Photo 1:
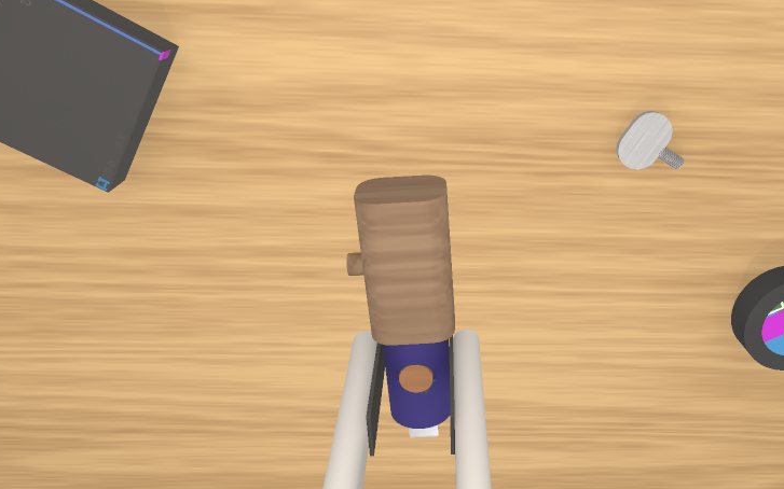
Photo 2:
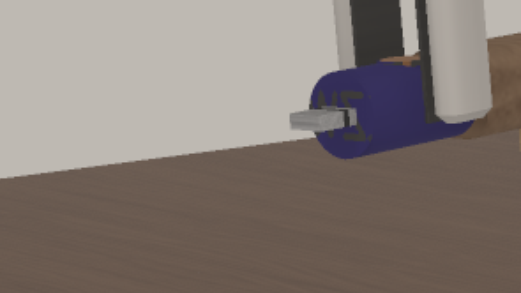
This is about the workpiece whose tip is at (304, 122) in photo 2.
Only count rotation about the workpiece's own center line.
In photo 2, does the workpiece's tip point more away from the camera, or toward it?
toward

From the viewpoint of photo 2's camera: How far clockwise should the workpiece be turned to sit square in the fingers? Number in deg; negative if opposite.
0

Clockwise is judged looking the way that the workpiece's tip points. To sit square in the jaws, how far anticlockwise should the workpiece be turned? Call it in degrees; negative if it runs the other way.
0
